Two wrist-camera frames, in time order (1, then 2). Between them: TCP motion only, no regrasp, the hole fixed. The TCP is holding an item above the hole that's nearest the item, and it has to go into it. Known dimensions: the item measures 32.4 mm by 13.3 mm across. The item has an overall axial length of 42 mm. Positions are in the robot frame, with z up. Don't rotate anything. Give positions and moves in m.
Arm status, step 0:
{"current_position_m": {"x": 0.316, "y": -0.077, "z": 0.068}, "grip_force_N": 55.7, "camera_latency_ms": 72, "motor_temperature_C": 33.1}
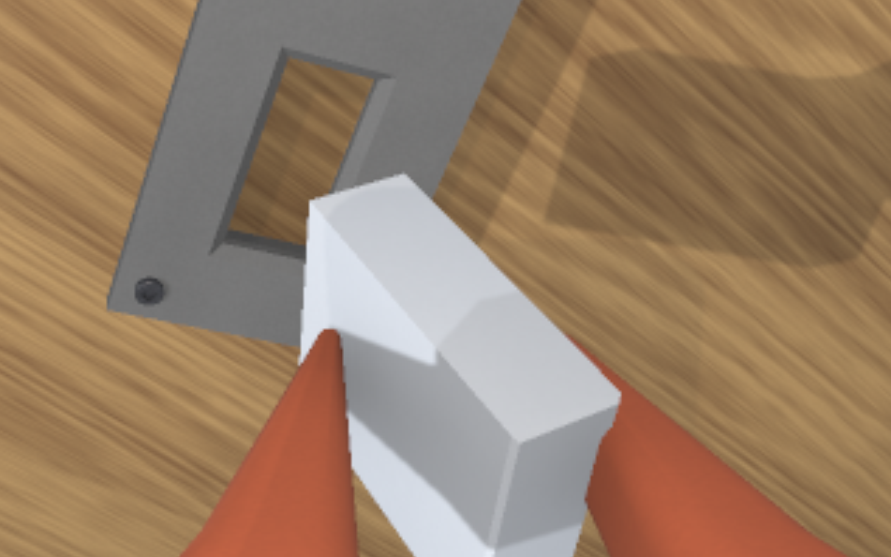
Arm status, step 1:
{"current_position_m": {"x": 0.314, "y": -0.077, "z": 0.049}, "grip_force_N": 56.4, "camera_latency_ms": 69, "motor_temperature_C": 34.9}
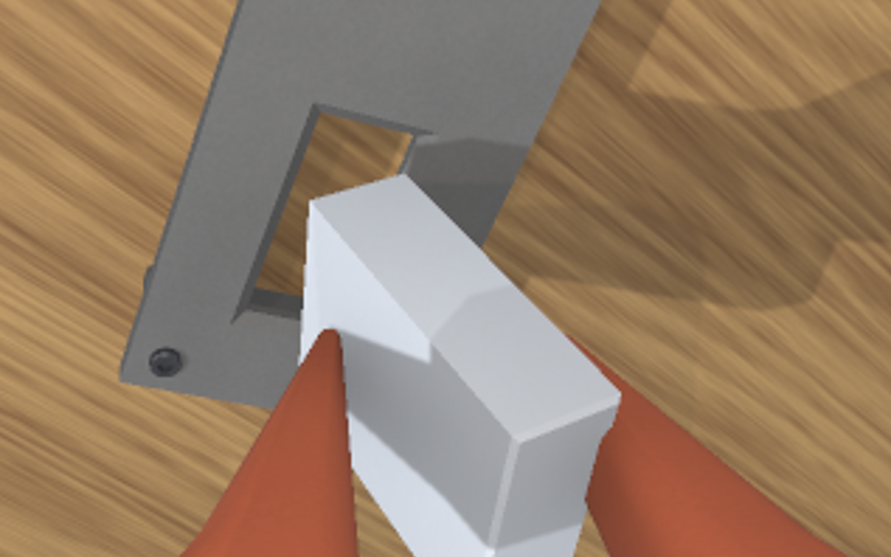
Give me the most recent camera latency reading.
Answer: 69 ms
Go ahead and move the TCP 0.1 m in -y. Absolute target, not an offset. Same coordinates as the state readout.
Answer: {"x": 0.314, "y": -0.177, "z": 0.049}
